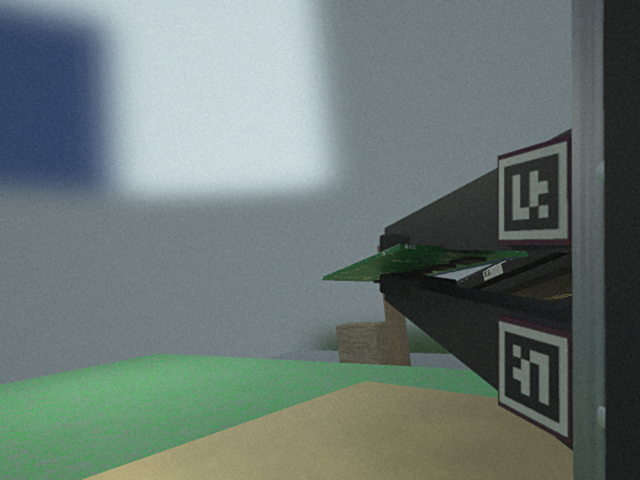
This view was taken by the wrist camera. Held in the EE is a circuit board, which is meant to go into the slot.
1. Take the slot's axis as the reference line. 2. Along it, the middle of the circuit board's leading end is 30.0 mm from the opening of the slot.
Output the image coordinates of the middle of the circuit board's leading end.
(452, 270)
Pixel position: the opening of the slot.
(523, 269)
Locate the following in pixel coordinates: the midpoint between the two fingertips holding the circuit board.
(395, 263)
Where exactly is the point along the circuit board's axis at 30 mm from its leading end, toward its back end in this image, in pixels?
(372, 267)
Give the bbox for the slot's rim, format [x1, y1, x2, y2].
[467, 231, 608, 294]
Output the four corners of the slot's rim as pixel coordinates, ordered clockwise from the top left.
(467, 289), (606, 231), (608, 237), (468, 294)
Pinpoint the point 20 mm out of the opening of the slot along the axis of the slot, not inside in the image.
(476, 269)
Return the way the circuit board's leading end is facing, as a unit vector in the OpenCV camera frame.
[0.97, 0.05, 0.25]
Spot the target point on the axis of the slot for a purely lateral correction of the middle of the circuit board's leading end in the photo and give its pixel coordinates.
(452, 270)
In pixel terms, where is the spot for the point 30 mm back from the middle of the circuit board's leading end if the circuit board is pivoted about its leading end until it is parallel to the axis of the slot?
(372, 271)
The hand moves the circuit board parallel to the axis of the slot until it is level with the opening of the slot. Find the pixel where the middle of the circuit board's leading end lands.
(523, 269)
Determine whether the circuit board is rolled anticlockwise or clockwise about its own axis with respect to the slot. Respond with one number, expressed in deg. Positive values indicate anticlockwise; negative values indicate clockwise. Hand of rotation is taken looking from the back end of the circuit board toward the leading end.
-9
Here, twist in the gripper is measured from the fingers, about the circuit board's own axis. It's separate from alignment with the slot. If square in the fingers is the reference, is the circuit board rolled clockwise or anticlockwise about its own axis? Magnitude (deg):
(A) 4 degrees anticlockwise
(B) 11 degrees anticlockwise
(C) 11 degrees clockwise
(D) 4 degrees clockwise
B
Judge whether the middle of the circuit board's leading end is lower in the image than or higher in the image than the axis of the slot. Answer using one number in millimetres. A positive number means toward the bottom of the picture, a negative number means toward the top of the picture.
0.0
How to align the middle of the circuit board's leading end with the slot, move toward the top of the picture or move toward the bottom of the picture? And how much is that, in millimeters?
0.0 mm
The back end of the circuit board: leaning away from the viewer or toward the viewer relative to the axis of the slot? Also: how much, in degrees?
away, 1 degree
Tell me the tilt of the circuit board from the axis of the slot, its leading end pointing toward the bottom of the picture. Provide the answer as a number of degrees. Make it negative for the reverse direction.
3
